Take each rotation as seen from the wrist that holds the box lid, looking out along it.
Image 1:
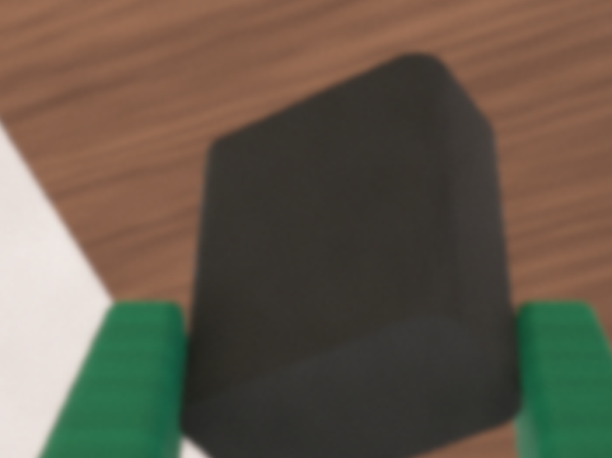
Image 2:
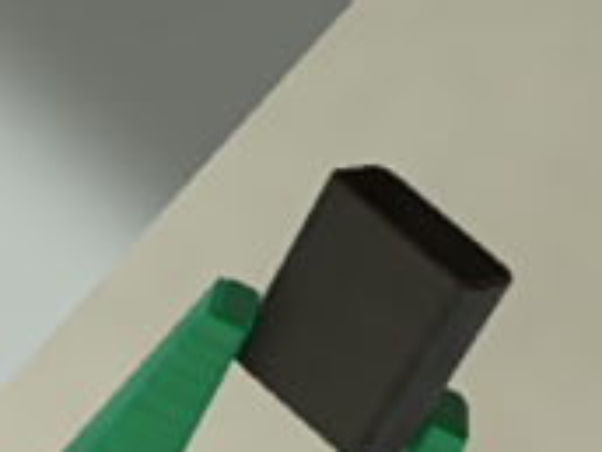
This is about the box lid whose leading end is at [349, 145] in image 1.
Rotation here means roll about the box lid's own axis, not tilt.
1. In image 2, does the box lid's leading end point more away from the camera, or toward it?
Toward

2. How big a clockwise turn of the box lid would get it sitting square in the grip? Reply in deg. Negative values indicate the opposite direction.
31

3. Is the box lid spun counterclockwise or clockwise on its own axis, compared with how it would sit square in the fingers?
Counterclockwise
